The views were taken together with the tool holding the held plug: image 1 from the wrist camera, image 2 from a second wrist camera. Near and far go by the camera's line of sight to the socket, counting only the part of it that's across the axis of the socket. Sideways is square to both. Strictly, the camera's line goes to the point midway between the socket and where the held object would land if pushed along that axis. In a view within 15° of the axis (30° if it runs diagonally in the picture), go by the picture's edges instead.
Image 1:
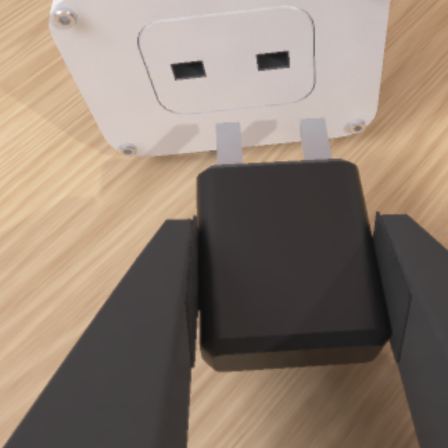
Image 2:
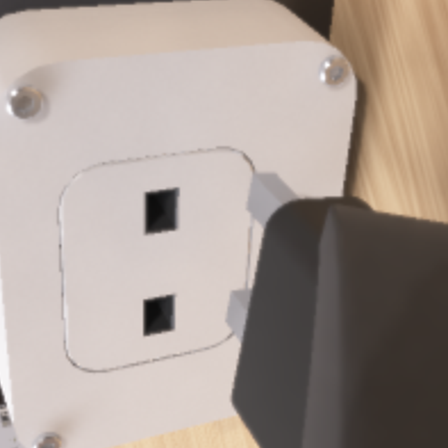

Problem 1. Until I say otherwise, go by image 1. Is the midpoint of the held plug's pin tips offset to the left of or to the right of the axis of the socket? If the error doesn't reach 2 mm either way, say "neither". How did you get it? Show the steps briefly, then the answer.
Tip at (269, 124), socket at (230, 65)
Gap along the axis ≈ 11.3 mm
Pushed straight in, it lands at (267, 91)
Its miss has a component of 34.8 px right
Scale that way ≈ 3.77 px/mm
Offset = 34.8 / 3.77 = 9.2 mm
=> right
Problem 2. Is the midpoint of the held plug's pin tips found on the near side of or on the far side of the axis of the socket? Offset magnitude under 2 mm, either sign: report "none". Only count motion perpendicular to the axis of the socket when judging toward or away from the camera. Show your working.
Image 1: tip at (269, 124), socket at (230, 65)
Image 2: tip at (247, 247), socket at (160, 265)
Let g be the gap along the axis, d the offset away from image 1's camera, and s the offset to the right in image 1
s ≈ 9.2 mm
In image 1 it looks 15.3 mm out along the axis: 0.71 g + 0.7 d - 0.03 s = 15.3
In image 2 it looks 13.9 mm across the axis (right is positive): 0.87 d + 0.49 s = 13.9
Solving: g = 11.3 mm, d = 10.8 mm
=> far side
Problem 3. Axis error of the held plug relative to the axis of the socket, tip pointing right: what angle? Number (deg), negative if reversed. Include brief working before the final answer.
Tip at (269, 124)
50 mm back along its center line: (290, 309)
If it were straight, that would be at (285, 308)
The difference has a component of 5.4 px right
At about 4.71 px/mm, that's 5.4 / 4.71 = 1.1 mm
Its tail end leans asin(1.1 / 50) = 1° that way, so its tip points left
=> -1
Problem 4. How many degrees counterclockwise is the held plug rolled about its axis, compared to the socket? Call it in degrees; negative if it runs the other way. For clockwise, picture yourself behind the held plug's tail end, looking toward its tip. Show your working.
Across its tip, its midline runs from (215, 126) to (323, 121)
Matched to the socket, that would run from (216, 130) to (323, 117)
So it's rolled about 7° clockwise
=> -7
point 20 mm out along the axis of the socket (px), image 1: (232, 126)
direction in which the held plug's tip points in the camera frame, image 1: [-0.06, -0.83, 0.55]
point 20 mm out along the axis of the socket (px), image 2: (200, 333)
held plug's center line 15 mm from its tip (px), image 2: (288, 297)
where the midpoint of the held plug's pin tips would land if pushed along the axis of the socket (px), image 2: (222, 214)
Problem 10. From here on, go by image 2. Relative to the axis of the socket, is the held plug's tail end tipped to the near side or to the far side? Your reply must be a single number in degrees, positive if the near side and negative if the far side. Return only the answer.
0
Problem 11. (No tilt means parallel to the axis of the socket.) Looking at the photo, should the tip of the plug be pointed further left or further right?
It should be pointed further right.
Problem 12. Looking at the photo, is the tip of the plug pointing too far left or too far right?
It's pointing too far left.
